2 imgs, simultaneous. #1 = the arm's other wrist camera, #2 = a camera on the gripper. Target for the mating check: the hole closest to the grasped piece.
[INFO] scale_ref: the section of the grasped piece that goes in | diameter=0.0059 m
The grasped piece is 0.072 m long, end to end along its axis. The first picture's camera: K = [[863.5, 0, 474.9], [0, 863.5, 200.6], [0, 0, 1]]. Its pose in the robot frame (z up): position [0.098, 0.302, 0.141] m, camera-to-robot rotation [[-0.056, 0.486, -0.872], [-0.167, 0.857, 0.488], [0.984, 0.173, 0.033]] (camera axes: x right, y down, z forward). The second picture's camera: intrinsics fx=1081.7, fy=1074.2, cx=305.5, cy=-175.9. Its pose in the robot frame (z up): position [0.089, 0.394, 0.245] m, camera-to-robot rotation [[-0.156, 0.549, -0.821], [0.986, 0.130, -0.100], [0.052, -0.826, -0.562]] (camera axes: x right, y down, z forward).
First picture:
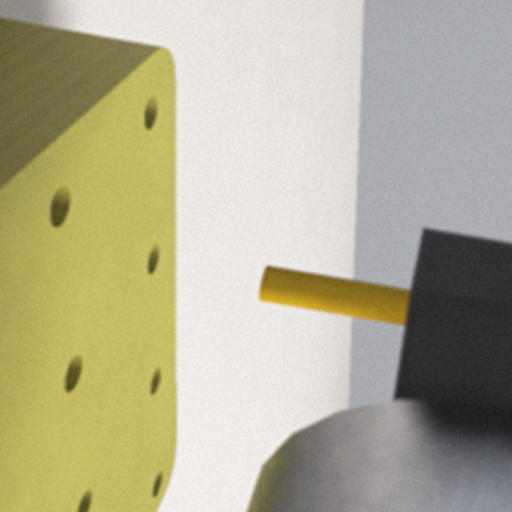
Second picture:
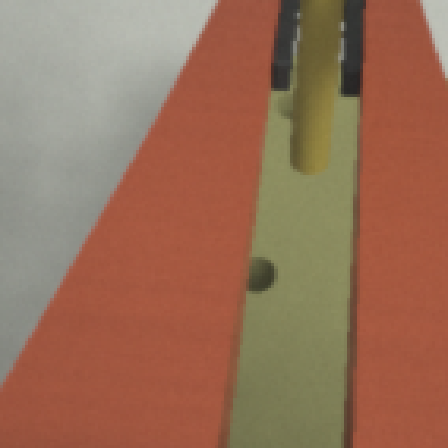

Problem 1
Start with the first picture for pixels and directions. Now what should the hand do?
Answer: Shift the grasped piece 6.4 mm toward the top of the picture and 3.5 mm nearer to the camera. Then slide it straight in.
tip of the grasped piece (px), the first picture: (263, 283)
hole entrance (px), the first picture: (60, 206)
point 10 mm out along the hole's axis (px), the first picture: (124, 217)
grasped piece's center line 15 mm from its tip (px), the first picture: (357, 298)
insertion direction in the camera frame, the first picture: [-0.98, -0.17, -0.03]
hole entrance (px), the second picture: (256, 274)
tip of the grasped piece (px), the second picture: (309, 159)
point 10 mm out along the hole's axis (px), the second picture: (258, 237)
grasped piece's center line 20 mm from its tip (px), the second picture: (317, 64)
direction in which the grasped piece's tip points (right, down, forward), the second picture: [-0.05, 0.83, 0.56]
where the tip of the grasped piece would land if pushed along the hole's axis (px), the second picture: (298, 286)
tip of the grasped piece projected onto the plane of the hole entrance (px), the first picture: (61, 248)
